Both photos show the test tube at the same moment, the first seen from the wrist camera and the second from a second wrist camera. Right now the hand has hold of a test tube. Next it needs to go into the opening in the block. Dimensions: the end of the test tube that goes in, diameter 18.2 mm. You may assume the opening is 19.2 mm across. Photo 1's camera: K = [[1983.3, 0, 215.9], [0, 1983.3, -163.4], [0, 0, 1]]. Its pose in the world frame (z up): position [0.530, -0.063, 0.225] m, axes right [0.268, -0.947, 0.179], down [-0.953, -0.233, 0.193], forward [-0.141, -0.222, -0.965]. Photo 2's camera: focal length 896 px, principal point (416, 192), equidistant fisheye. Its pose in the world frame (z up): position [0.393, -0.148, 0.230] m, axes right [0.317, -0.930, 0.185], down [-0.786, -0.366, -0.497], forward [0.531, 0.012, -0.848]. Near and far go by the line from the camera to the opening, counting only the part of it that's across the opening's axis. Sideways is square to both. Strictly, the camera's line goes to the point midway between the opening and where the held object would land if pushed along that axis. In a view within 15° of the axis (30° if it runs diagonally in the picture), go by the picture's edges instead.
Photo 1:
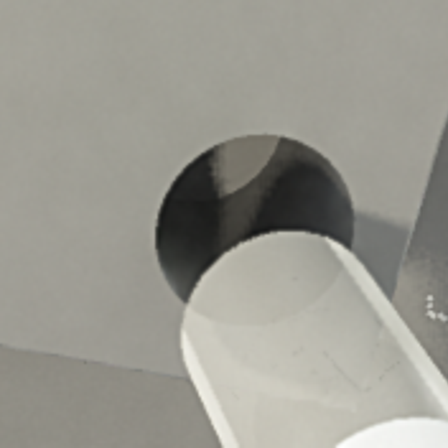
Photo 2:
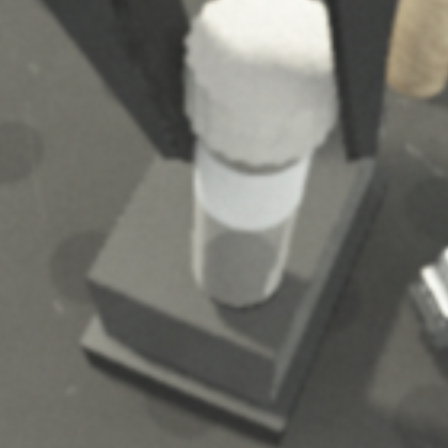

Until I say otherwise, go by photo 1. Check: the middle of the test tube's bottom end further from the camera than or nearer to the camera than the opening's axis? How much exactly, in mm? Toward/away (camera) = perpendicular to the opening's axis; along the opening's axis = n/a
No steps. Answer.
further, 4.0 mm

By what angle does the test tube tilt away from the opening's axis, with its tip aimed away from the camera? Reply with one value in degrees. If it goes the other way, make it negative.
-1.6

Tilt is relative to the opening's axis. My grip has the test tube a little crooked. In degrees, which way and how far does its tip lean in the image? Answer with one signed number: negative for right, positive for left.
2.1°

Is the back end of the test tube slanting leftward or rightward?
It slants rightward.
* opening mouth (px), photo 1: (255, 231)
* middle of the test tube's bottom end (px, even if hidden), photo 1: (278, 322)
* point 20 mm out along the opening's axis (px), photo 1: (302, 322)
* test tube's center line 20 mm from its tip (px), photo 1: (341, 430)
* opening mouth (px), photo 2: (240, 269)
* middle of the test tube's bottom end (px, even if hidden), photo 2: (237, 267)
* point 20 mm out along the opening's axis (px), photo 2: (241, 226)
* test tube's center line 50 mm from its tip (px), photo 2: (255, 136)
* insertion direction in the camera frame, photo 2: [-0.18, 0.50, 0.85]
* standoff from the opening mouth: 10.4 mm
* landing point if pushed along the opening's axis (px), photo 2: (237, 287)
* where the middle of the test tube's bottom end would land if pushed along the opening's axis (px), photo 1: (255, 275)
